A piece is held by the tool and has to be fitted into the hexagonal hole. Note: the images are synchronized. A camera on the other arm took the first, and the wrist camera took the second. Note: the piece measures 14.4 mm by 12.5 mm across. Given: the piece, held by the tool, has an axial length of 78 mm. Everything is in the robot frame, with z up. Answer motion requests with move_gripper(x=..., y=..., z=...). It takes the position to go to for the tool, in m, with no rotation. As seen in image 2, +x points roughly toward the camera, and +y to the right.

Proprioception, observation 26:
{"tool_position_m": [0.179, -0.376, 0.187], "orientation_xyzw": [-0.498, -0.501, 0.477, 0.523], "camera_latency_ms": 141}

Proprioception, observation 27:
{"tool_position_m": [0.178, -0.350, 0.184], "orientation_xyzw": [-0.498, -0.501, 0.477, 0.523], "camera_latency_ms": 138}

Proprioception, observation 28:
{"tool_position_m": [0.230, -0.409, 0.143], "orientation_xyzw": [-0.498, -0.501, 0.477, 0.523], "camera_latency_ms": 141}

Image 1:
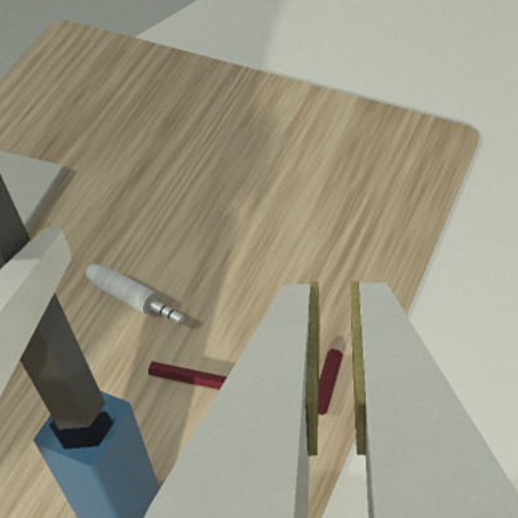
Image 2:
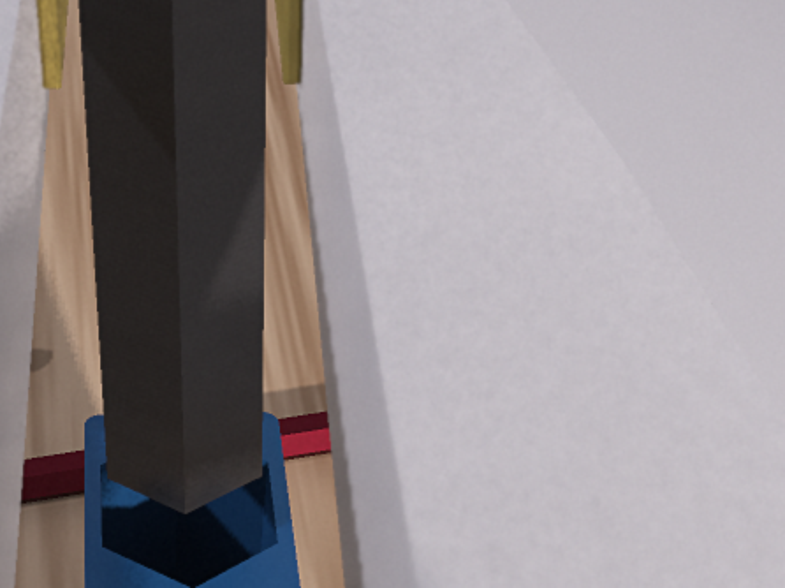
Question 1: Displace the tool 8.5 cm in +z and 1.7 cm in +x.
move_gripper(x=0.247, y=-0.409, z=0.228)

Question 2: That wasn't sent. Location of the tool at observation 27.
[0.178, -0.350, 0.184]

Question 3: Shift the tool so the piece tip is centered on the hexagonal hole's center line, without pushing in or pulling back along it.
move_gripper(x=0.231, y=-0.409, z=0.143)
